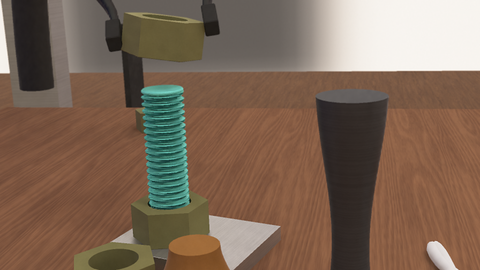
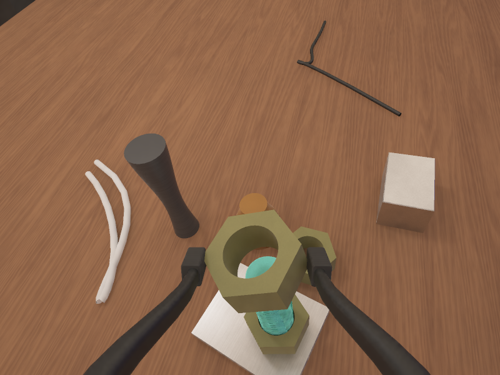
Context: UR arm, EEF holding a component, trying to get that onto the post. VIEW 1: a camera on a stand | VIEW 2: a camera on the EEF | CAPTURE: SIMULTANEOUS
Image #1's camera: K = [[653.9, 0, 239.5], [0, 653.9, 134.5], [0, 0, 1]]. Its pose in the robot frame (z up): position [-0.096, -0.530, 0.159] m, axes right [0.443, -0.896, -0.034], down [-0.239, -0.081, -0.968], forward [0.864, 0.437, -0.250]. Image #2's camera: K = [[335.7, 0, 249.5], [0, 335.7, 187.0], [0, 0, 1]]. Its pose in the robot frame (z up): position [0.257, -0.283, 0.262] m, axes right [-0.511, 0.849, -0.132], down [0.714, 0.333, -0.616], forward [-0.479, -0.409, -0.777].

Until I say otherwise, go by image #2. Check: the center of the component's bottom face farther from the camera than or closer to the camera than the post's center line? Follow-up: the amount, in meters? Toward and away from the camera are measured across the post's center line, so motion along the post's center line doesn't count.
0.0047 m closer
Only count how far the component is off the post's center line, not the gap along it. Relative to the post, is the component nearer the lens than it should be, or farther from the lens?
Nearer
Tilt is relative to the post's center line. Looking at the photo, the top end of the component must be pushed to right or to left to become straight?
right
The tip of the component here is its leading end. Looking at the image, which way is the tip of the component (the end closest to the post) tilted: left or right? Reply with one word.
right
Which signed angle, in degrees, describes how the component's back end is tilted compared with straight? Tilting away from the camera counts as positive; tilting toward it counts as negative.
+2.1°
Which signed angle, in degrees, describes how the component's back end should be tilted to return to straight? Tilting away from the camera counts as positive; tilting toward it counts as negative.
-2.1°
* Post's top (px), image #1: (162, 88)
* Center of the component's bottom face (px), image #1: (161, 54)
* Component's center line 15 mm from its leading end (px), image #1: (164, 27)
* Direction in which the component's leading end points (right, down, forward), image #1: [-0.13, 0.96, 0.24]
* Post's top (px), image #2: (266, 275)
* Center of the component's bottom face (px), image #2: (262, 270)
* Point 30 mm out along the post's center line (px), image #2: (260, 248)
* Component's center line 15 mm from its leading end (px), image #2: (253, 256)
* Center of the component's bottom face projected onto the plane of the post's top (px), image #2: (266, 285)
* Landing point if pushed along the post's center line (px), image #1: (163, 86)
